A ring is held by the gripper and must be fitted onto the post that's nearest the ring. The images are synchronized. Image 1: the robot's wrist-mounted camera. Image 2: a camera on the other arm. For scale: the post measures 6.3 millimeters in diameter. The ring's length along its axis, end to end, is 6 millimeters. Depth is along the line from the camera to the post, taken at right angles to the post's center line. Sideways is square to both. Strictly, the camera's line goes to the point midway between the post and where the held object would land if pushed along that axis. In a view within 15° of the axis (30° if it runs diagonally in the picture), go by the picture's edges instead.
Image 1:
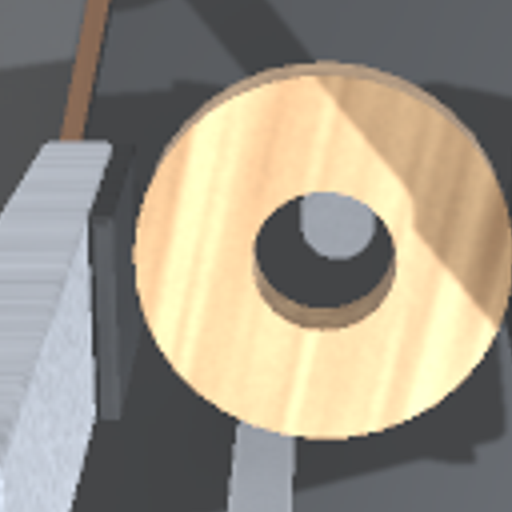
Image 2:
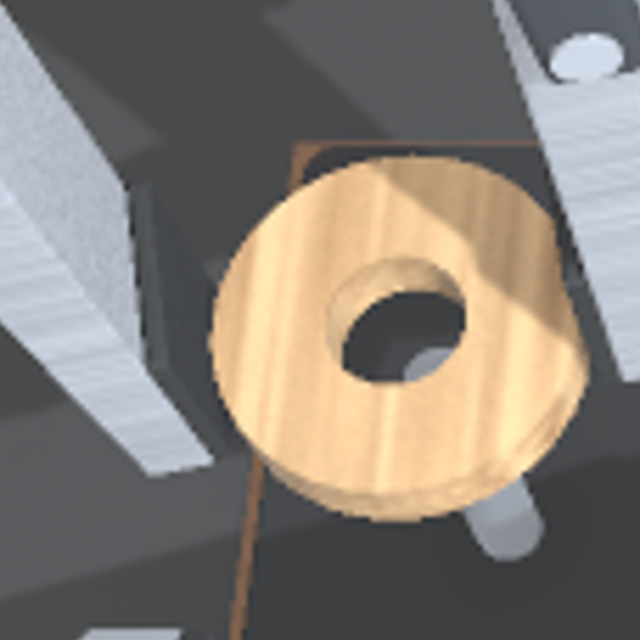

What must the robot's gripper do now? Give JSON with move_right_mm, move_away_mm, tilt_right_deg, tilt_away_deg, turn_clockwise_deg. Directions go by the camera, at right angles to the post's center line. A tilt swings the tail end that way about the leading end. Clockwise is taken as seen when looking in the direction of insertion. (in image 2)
{"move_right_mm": 1.2, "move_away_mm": -0.4, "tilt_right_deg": 0, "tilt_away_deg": 0, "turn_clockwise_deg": 0}
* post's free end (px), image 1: [338, 224]
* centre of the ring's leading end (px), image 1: [324, 242]
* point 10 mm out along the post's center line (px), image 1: [339, 258]
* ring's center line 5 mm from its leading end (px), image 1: [324, 259]
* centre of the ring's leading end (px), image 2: [410, 352]
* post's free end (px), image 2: [439, 379]
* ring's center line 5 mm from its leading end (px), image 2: [397, 324]
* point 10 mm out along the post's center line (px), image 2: [413, 324]
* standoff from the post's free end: 5 mm
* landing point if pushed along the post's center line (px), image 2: [425, 382]
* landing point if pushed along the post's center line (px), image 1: [324, 223]
